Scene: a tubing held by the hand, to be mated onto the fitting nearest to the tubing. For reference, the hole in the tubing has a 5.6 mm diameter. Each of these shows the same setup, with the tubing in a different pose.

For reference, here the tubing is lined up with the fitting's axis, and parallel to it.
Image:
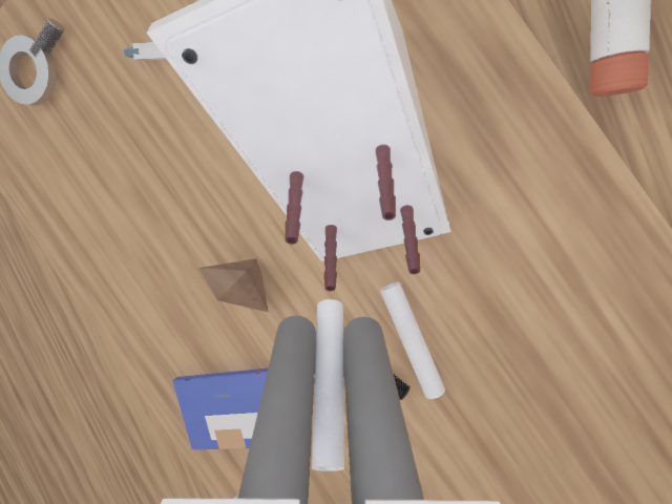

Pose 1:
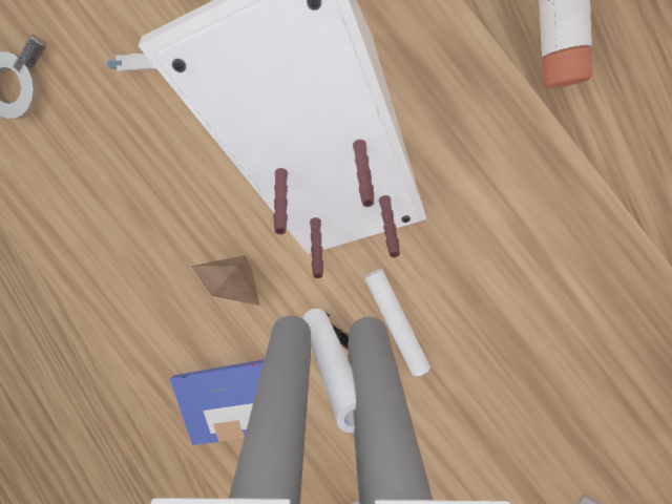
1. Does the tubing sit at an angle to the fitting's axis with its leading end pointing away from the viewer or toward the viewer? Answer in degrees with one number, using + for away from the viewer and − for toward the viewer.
34
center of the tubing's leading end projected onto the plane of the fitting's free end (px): (313, 277)

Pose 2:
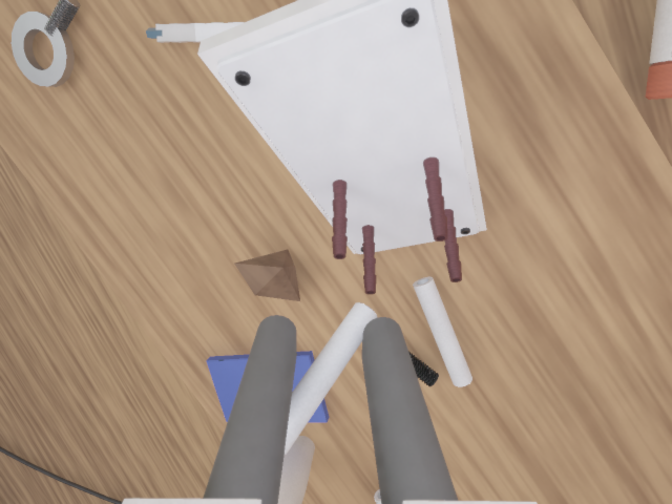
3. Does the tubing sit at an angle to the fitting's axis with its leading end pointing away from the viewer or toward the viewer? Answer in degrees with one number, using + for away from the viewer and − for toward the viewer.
4
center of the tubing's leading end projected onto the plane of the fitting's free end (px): (365, 286)

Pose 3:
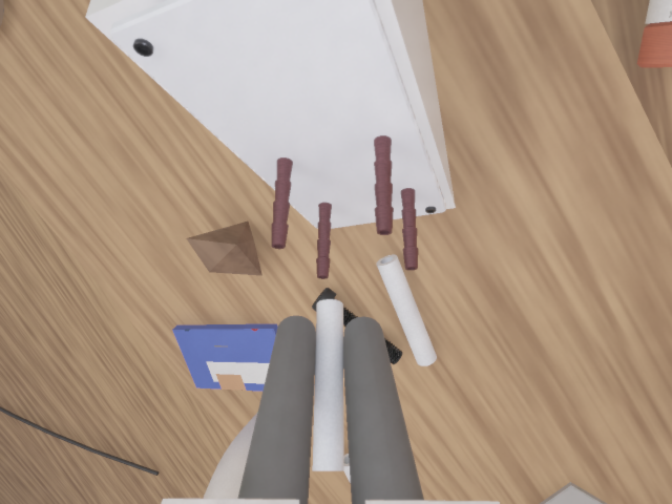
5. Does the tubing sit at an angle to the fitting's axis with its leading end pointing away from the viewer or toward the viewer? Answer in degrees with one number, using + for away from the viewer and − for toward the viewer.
7
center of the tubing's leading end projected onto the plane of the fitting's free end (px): (330, 281)
